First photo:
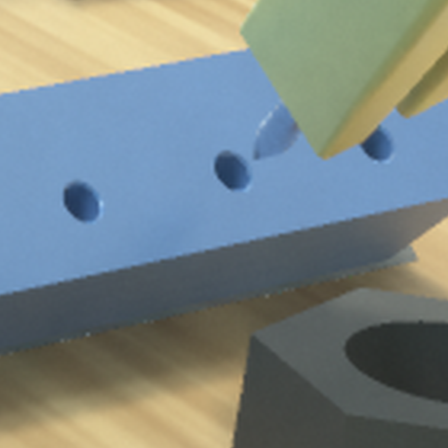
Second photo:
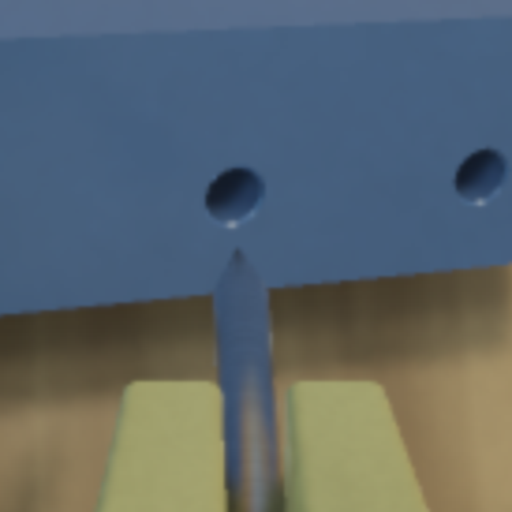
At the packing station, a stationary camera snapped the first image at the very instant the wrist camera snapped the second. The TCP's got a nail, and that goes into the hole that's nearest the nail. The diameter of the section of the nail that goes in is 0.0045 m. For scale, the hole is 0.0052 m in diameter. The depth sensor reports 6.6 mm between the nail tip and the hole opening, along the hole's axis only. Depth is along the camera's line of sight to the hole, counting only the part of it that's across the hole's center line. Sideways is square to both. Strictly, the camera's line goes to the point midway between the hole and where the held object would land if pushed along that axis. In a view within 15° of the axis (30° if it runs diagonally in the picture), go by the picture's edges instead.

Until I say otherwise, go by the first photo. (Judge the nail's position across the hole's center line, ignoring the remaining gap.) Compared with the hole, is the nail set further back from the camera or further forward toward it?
Further forward

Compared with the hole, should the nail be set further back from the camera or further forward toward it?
Further back
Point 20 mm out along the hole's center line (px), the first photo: (334, 90)
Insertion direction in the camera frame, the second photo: [-0.37, -0.28, 0.88]
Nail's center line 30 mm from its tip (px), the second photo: (251, 480)
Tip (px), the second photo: (238, 251)
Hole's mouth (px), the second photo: (234, 197)

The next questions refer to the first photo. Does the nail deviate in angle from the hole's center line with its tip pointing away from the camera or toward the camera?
Away

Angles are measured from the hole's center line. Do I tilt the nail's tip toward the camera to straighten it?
Yes.
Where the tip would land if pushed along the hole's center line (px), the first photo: (224, 183)
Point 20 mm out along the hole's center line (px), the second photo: (337, 319)
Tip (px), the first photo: (256, 157)
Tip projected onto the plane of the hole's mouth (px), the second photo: (207, 213)
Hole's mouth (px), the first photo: (233, 171)
